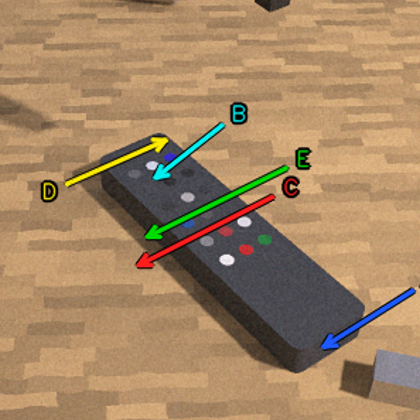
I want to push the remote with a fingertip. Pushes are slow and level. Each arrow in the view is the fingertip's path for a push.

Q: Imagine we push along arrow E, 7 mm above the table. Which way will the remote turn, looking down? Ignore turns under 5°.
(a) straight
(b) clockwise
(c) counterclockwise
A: c

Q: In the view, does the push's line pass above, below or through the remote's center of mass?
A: Above it

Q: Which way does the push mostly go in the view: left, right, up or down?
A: left

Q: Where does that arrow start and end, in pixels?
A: From (286, 168) to (147, 236)
